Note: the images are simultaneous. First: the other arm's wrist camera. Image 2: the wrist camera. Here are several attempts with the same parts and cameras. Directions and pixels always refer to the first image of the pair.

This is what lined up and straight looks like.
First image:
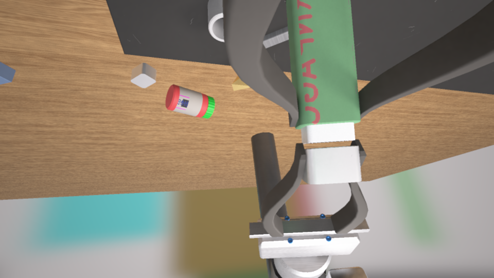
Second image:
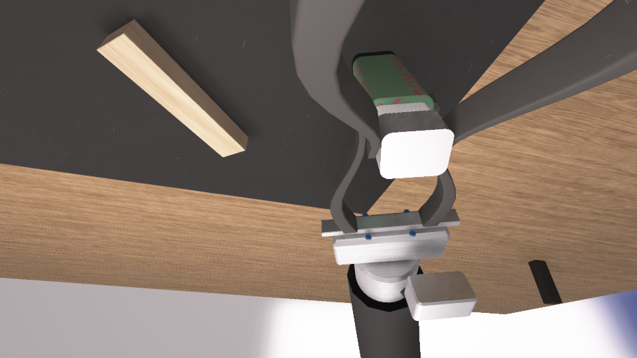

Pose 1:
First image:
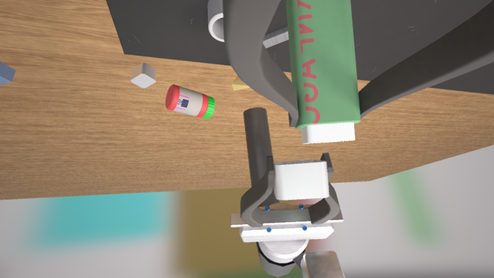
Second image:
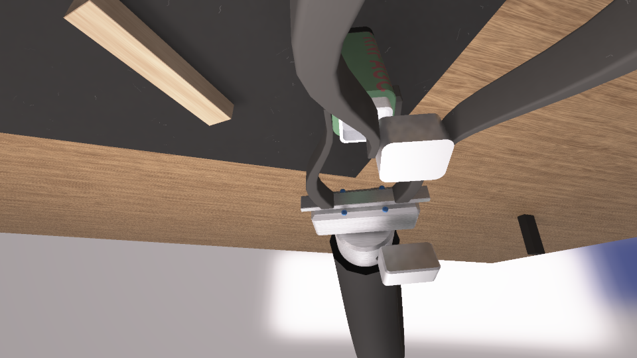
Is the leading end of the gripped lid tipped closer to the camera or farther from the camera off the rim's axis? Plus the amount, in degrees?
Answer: 0°
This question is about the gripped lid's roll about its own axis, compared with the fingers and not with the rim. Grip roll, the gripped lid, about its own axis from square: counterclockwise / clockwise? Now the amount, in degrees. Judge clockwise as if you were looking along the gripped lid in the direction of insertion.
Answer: 0°
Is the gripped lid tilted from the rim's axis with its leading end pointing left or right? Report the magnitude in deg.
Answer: 0°
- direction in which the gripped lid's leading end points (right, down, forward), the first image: [-0.06, -1.00, 0.04]

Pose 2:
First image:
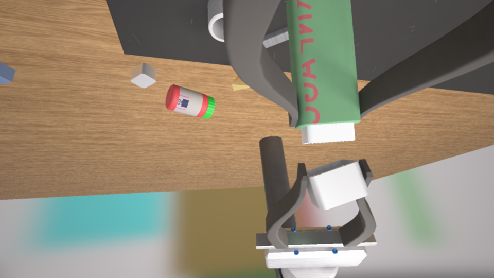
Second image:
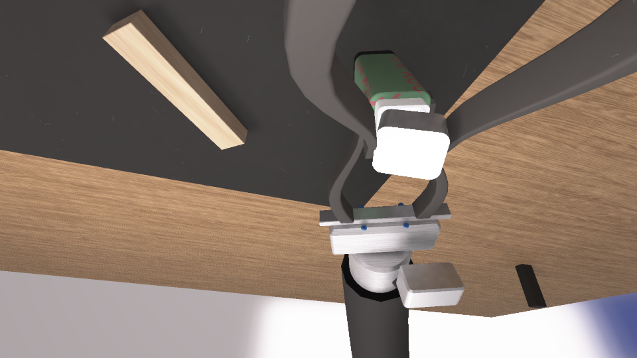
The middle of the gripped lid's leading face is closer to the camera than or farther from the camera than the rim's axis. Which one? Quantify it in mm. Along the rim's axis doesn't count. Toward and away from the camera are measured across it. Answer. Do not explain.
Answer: 2 mm farther
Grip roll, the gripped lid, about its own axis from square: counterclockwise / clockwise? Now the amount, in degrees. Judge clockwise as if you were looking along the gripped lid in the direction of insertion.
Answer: 5° clockwise
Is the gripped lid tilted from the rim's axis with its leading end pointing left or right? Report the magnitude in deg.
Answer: 14° left
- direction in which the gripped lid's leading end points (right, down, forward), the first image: [-0.32, -0.95, 0.04]

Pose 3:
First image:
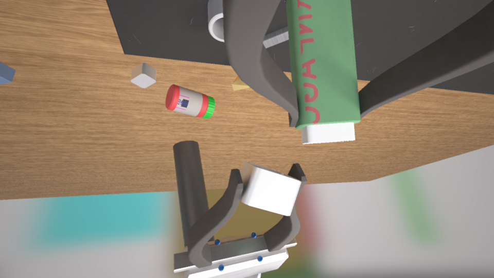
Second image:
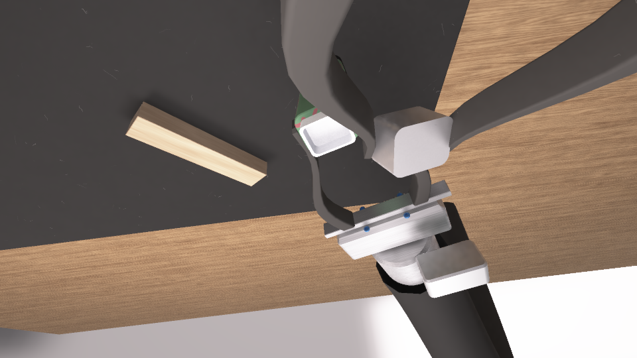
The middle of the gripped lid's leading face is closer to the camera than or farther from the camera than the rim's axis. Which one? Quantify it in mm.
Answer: 13 mm closer
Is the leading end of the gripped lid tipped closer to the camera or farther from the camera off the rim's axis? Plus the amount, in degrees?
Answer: 6° farther
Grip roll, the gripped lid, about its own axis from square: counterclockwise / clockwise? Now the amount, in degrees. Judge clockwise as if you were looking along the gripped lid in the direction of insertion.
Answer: 1° counterclockwise
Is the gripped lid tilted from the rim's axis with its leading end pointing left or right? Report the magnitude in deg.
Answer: 22° right
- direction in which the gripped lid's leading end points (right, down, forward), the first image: [0.33, -0.94, 0.05]
